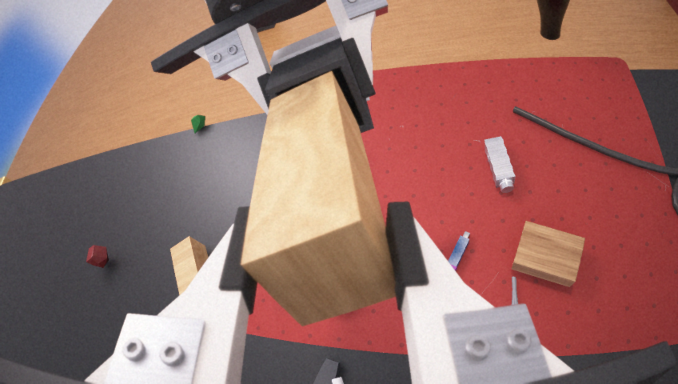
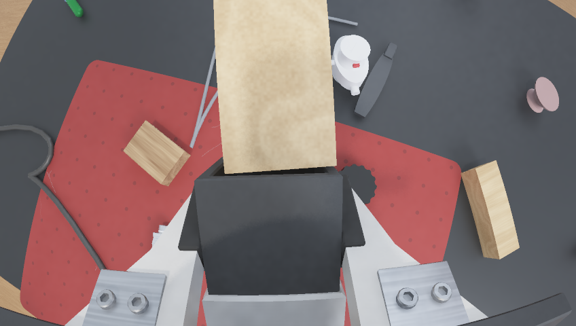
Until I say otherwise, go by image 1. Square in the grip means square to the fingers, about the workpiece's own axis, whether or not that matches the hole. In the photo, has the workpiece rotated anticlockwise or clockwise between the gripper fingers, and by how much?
It has rotated 22.9° anticlockwise between the fingers.

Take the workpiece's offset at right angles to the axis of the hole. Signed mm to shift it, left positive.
-2 mm

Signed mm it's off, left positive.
2 mm

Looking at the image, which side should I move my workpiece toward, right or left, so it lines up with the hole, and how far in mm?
Right, 2 mm

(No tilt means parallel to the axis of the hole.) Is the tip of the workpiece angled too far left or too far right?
Too far left

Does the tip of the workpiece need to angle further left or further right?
Further right

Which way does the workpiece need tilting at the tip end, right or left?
Right

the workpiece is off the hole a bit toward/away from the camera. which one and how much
away, 1 mm

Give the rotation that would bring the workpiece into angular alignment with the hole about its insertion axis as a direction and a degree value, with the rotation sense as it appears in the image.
clockwise 2.3 deg
